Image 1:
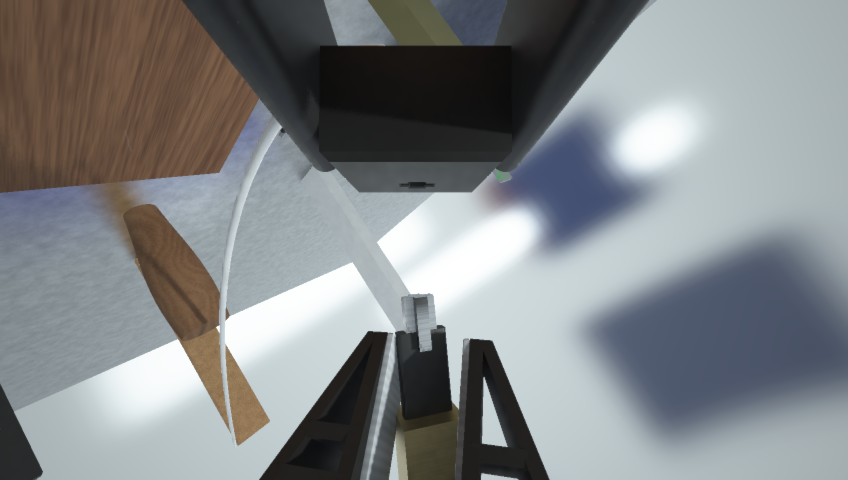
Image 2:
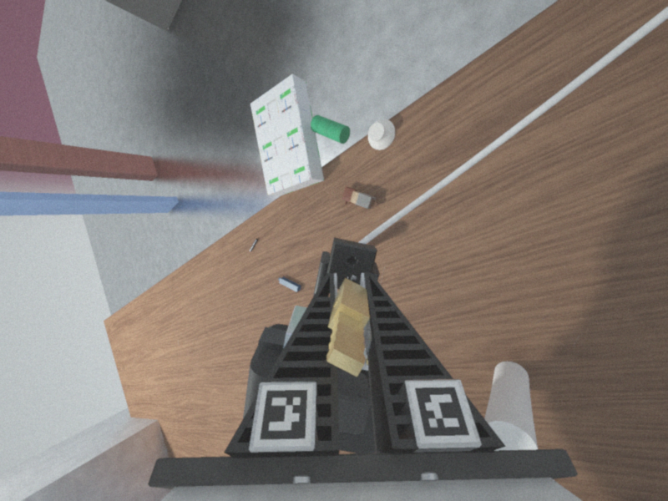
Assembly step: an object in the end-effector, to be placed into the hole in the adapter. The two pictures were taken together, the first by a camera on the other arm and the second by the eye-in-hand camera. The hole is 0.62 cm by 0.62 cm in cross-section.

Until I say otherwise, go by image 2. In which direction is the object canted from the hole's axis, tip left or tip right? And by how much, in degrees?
Right, 5°
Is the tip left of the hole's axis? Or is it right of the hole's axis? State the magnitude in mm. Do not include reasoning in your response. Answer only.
Left, 1.1 mm
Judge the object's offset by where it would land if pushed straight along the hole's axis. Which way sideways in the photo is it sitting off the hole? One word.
left
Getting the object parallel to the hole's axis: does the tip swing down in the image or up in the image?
Up
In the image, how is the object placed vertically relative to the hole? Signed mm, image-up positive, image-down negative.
-5.1 mm
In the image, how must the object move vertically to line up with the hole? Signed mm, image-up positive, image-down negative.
+5.1 mm
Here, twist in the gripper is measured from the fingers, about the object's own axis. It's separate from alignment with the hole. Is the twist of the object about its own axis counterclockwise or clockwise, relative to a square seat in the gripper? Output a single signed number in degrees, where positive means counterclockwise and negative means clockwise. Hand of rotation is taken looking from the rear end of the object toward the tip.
-27
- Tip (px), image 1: (417, 295)
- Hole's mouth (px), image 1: (417, 185)
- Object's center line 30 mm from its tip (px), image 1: (432, 467)
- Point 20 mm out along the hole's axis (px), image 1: (417, 290)
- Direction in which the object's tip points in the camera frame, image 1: [-0.09, -1.00, 0.01]
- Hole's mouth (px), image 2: (351, 261)
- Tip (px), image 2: (351, 280)
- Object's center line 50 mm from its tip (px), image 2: (348, 319)
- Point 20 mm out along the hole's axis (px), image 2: (354, 270)
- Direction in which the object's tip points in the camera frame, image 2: [0.09, -0.16, 0.98]
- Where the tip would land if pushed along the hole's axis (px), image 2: (349, 269)
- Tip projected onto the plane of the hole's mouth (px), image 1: (417, 179)
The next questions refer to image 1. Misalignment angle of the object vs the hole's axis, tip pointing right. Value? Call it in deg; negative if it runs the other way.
-5
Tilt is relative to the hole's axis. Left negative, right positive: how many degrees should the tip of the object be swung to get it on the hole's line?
5°
